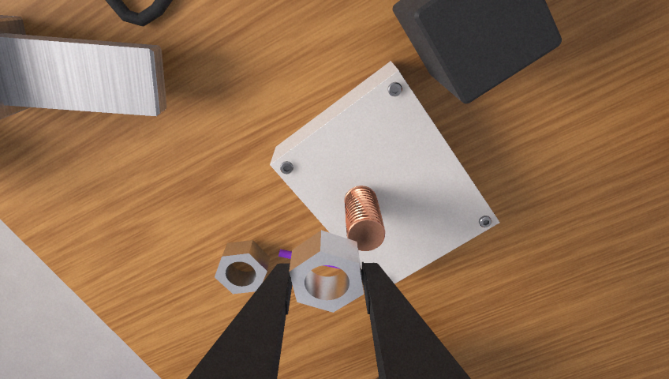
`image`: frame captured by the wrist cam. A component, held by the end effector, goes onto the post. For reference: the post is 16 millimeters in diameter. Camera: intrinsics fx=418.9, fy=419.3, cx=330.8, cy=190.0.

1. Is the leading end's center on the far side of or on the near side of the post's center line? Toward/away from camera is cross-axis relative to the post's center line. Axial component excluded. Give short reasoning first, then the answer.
Leading end at [327, 260], post at [366, 235]
Gap along the axis ≈ 6.4 mm
Pushed straight on, it lands at [327, 251]
Its miss has a component of 12.7 px to the far side
Scale that way ≈ 2.07 px/mm
Offset = 12.7 / 2.07 = 6.1 mm
Final answer: far side
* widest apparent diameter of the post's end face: 36 px
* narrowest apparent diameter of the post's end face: 30 px
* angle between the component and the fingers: 10°
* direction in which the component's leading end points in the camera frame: [0.00, -0.48, 0.88]
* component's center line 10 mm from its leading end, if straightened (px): [327, 275]
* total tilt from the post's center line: 3°
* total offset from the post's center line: 17.4 mm
